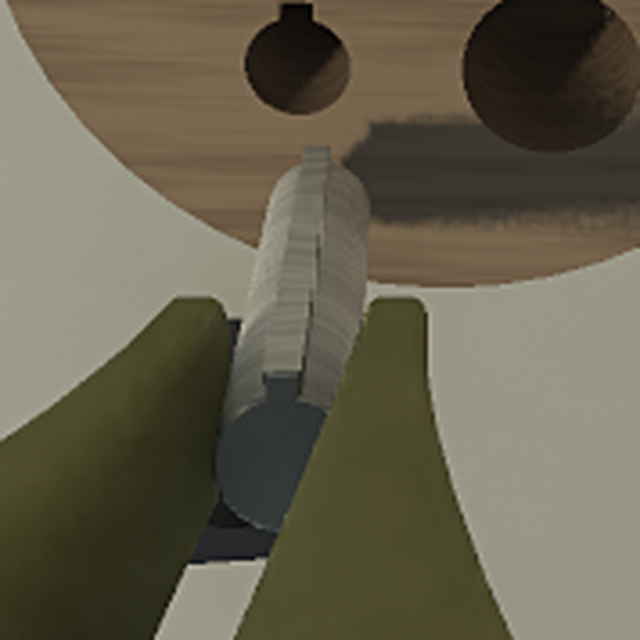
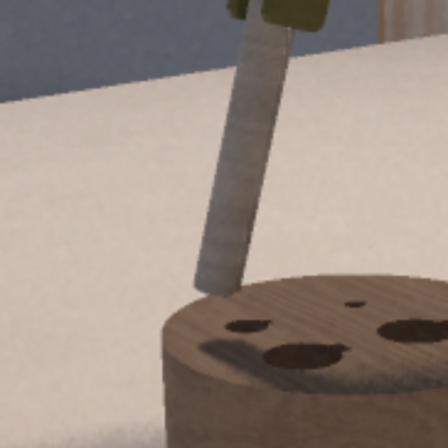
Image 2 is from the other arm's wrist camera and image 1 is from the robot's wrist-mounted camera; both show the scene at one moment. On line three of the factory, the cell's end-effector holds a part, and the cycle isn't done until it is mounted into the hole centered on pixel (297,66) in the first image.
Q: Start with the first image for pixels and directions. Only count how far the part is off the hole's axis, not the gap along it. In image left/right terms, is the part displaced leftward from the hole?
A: No
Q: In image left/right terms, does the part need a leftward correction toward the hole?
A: Yes
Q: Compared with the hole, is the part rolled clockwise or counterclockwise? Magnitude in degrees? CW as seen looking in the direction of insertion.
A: counterclockwise, 1 degree
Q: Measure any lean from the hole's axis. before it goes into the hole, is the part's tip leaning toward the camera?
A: no
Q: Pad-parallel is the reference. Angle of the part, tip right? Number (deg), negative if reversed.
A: -4
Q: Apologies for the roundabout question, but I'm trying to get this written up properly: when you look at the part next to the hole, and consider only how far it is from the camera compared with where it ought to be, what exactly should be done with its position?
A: Move it closer to the camera
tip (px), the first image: [319, 209]
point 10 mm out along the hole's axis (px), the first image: [285, 111]
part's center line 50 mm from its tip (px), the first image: [296, 380]
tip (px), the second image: [213, 290]
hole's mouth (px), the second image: [246, 326]
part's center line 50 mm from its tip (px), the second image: [263, 48]
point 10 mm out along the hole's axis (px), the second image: [245, 281]
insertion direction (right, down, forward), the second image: [0.04, 0.93, 0.37]
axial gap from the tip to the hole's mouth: 10.3 mm
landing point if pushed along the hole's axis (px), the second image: [214, 337]
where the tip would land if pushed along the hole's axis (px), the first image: [330, 160]
